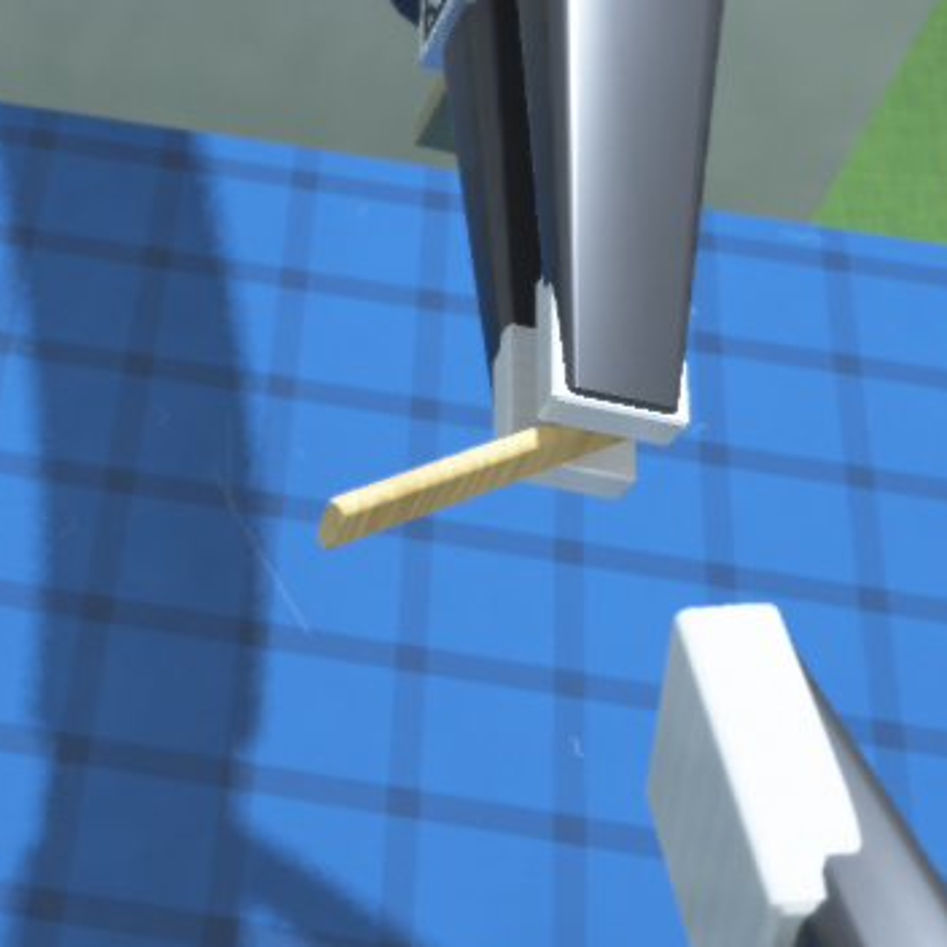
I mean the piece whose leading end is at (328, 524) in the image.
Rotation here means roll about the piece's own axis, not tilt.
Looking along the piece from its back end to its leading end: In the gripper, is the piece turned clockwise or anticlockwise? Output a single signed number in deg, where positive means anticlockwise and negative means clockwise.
-9
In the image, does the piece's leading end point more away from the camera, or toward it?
Toward
